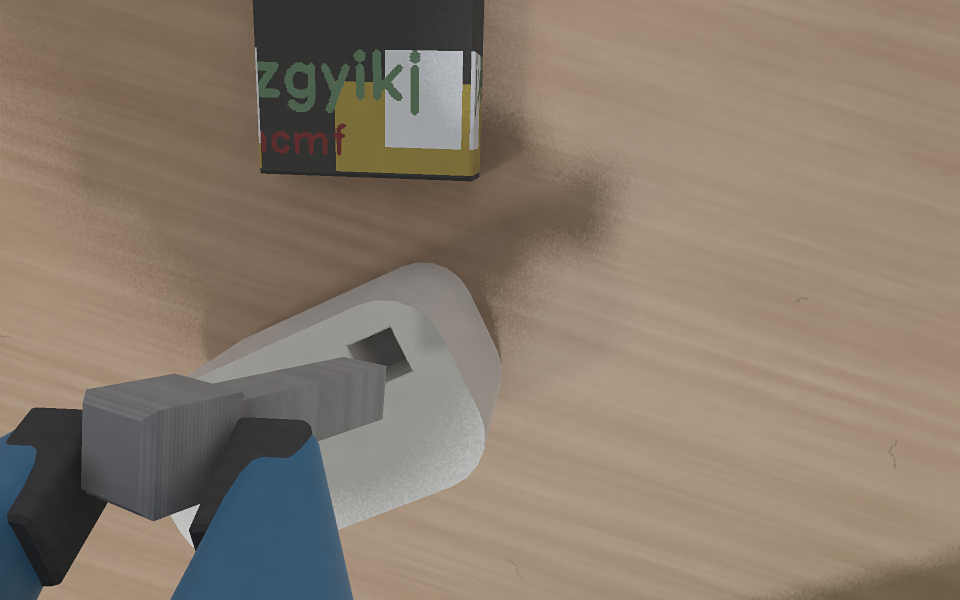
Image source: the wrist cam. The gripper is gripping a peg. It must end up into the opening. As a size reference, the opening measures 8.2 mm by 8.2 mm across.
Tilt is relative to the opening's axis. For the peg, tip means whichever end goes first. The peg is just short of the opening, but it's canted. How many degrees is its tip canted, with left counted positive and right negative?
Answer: -22°
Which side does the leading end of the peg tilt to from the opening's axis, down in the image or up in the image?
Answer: down
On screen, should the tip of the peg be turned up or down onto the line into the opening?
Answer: up
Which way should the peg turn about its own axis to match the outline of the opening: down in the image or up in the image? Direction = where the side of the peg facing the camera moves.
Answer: up
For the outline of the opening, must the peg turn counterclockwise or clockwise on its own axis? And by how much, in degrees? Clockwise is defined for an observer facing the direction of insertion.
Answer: counterclockwise, 28 degrees
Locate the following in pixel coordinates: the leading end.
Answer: (362, 387)
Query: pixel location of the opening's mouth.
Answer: (379, 359)
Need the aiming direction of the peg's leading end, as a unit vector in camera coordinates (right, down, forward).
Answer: [0.48, -0.06, 0.87]
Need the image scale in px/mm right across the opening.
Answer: 5.9
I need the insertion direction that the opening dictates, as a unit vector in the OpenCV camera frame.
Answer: [0.11, -0.23, 0.97]
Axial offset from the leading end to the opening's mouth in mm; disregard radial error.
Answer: 14 mm
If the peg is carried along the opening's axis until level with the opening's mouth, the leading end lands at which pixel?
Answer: (385, 357)
